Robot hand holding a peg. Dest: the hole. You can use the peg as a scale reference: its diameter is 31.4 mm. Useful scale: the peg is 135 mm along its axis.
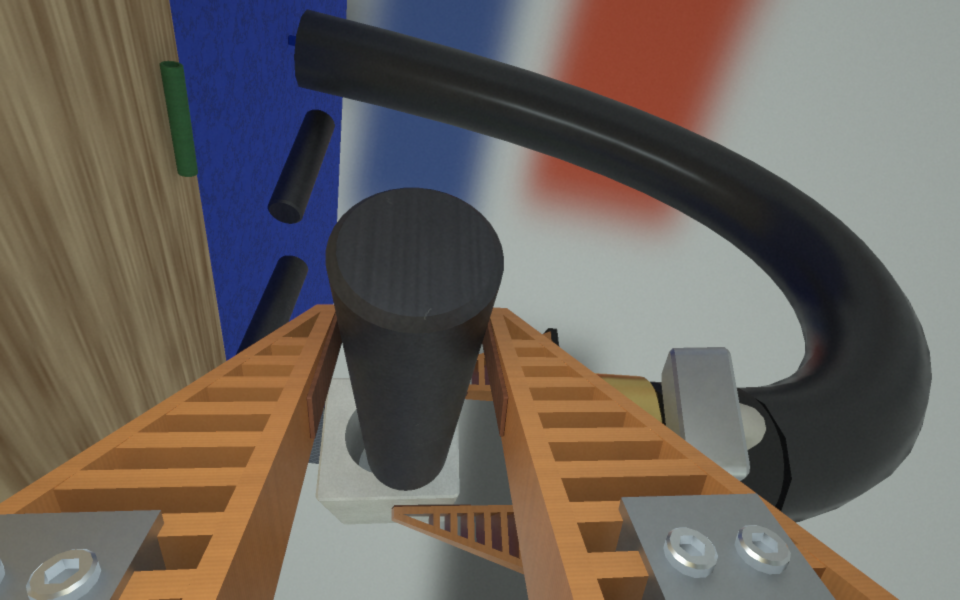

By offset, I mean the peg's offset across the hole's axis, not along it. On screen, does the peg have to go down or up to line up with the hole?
Up
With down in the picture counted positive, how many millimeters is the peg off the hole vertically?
10 mm
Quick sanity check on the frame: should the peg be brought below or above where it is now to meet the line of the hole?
Above
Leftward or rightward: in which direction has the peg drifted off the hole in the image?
Rightward
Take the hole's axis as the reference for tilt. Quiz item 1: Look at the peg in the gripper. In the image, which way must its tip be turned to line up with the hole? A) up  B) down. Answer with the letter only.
A
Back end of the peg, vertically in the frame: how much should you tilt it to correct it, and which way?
2°, down
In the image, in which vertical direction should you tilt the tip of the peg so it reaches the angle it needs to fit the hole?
Up
